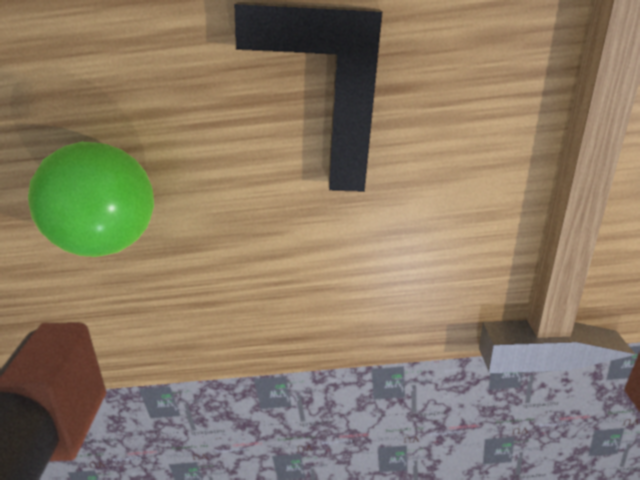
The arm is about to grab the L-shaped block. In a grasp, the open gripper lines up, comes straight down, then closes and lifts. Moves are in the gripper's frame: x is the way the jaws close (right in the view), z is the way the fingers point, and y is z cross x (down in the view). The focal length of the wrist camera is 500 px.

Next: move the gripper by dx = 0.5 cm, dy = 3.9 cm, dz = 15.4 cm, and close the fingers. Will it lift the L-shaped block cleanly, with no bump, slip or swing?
No

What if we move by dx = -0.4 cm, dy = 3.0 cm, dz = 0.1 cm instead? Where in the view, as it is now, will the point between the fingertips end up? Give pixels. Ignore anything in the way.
[343, 455]

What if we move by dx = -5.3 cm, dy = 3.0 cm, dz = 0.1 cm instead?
[122, 459]

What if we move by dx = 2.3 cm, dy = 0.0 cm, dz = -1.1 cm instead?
[510, 403]
